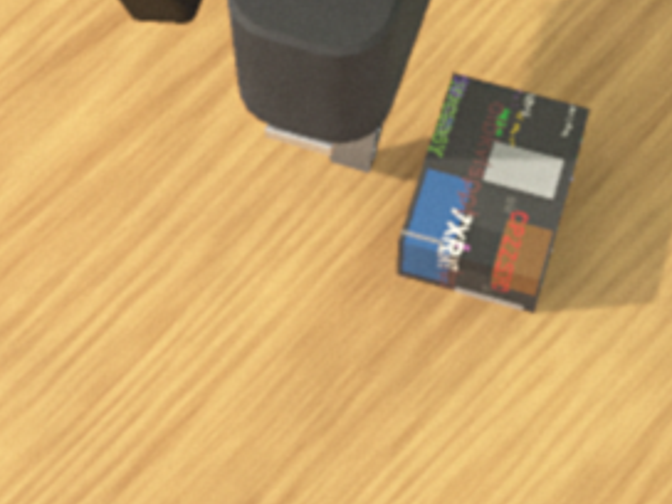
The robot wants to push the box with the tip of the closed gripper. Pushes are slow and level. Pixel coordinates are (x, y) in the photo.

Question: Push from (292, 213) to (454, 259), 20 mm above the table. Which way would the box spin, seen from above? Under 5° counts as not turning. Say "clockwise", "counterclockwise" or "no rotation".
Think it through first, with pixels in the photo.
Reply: In the photo, it goes mostly right.
The center of mass is at (493, 191). Projected to the push's height, it's at (494, 187).
The push's line passes below the center of mass.
Pushing right, below the center of mass, turns it counterclockwise.
Answer: counterclockwise
